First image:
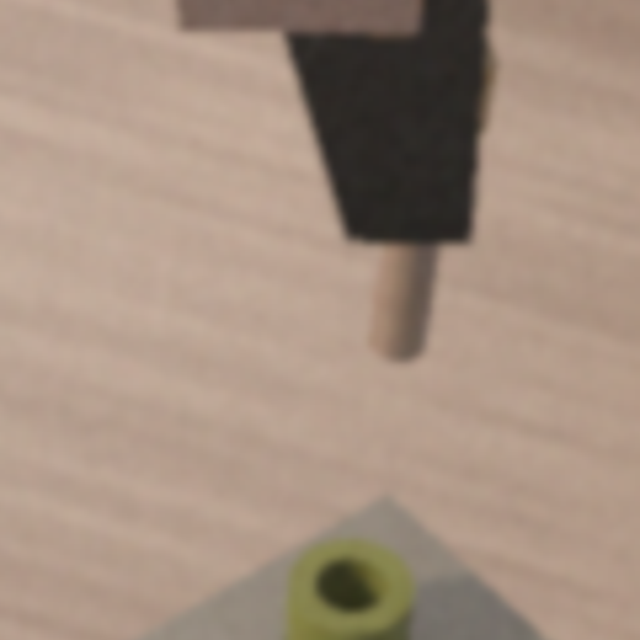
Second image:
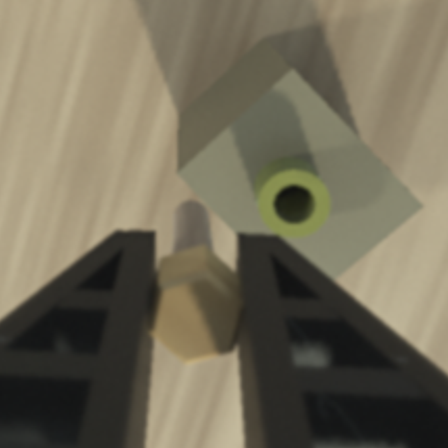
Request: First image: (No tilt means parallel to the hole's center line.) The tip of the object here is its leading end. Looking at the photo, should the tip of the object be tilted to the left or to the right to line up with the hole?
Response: To the right.

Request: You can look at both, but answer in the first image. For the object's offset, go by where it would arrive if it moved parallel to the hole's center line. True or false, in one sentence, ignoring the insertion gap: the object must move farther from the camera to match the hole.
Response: False, it must not move farther from the camera.

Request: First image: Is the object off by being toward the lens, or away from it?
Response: Away from the lens, 14 mm.

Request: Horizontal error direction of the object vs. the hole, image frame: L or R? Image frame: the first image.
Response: R

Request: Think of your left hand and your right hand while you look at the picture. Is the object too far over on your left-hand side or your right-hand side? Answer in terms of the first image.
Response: It's too far over on the right-hand side.
